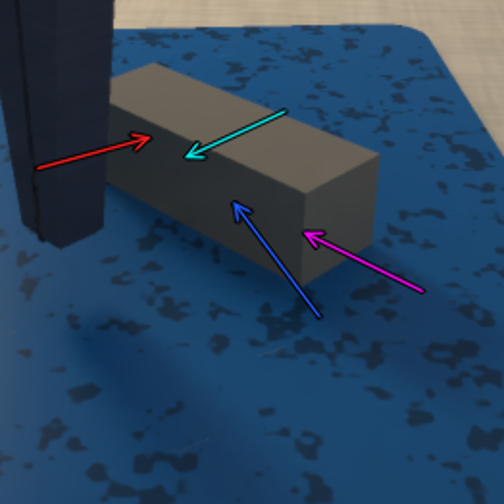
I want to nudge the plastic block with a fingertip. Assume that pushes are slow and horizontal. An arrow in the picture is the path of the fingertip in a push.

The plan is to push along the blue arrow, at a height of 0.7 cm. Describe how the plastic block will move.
It slides, and turns counterclockwise by about 15° (seen from above).
